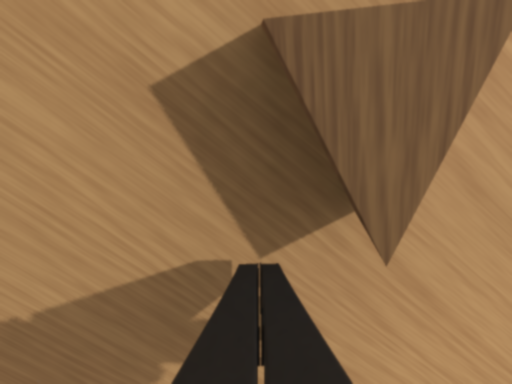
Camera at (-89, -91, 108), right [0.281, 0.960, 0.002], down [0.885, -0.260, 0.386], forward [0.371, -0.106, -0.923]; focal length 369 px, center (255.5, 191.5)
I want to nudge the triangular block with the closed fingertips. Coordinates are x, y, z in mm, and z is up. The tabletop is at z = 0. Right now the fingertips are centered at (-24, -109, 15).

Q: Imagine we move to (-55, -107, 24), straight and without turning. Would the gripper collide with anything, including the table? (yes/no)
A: no

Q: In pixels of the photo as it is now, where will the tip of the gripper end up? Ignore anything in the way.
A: (234, 199)

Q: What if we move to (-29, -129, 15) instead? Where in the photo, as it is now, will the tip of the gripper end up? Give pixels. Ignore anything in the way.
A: (192, 279)

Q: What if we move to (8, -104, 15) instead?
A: (299, 351)
